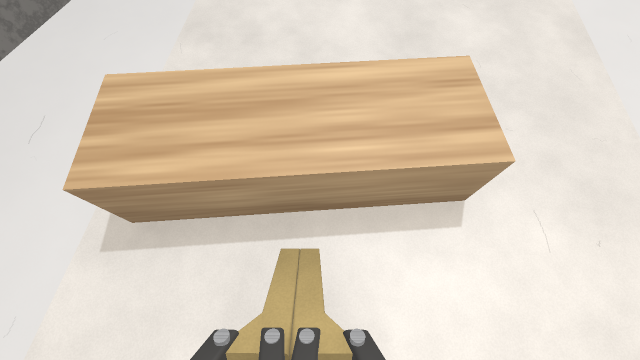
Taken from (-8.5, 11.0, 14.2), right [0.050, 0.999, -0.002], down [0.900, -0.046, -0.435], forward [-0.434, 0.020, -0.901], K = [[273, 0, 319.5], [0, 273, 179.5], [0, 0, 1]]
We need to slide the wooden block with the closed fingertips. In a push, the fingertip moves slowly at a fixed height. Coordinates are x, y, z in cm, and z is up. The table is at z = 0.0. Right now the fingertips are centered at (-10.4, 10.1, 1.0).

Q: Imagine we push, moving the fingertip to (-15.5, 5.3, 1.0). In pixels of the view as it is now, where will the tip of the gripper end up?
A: (208, 175)

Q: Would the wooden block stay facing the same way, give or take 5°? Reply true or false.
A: false

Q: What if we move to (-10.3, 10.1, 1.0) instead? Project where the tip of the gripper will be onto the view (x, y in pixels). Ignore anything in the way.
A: (300, 270)

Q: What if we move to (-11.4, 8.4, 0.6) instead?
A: (265, 249)
